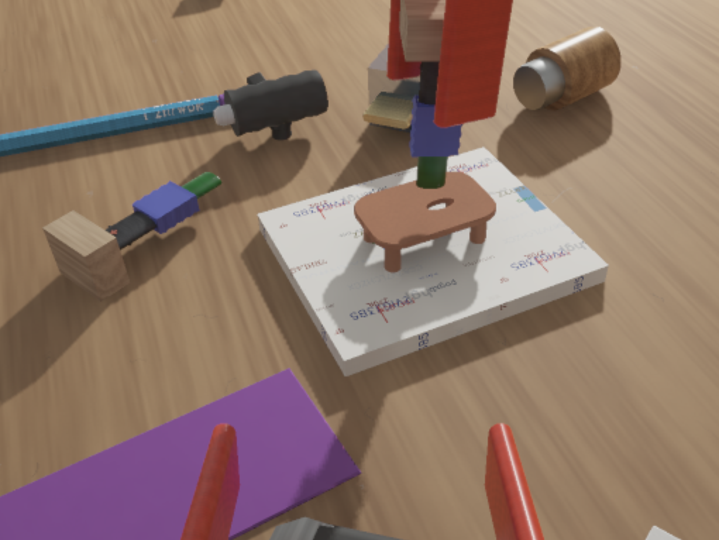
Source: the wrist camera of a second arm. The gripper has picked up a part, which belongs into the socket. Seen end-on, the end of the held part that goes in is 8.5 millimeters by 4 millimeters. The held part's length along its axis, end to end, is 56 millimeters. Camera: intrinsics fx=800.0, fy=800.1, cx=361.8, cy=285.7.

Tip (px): [430, 185]
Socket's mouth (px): [440, 203]
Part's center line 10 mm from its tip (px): [433, 157]
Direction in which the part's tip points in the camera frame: [-0.02, 0.69, 0.72]
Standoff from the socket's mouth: 7 mm
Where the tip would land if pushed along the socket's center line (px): [429, 205]
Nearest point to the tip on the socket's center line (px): [440, 183]
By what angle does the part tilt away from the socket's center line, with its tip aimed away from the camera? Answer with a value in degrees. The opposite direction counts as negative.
+3
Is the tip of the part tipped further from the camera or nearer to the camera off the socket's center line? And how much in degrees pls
Further, 3°
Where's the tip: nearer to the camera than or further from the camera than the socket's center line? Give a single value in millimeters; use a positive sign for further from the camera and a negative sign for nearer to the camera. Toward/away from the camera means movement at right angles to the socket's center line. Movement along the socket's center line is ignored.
-1
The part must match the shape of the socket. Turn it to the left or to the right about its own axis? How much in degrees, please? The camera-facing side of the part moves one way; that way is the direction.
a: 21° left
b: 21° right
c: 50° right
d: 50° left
b
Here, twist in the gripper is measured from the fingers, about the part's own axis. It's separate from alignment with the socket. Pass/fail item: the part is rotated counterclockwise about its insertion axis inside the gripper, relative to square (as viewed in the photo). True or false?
False
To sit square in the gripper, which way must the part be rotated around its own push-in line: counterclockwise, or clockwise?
It must be rotated counterclockwise, by 21 degrees.
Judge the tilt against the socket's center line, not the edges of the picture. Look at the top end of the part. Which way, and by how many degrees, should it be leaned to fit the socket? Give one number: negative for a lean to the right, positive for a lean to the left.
+3°
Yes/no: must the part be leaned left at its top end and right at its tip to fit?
yes
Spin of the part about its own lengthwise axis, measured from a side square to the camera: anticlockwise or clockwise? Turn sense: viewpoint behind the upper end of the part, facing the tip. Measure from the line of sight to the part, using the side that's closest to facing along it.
Anticlockwise
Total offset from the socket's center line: 3 mm
